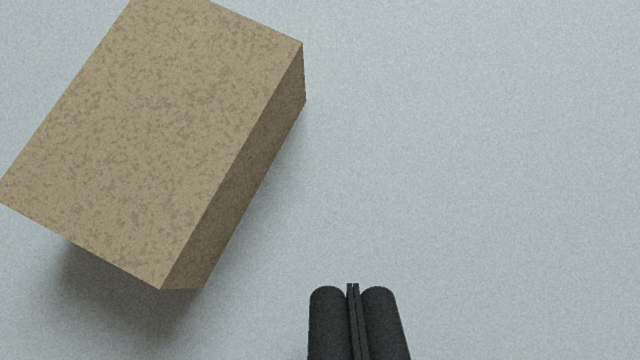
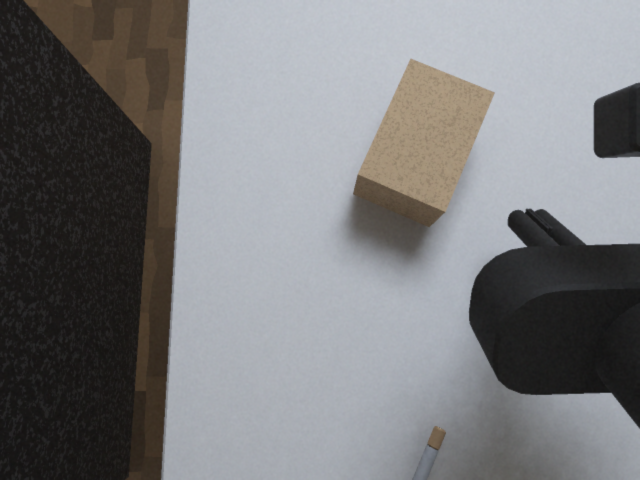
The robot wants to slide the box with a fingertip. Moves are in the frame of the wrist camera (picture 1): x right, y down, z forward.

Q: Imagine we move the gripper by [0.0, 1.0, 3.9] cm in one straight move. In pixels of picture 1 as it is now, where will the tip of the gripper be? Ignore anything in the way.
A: [343, 296]

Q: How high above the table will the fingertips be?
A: -0.7 cm

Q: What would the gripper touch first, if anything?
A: The table
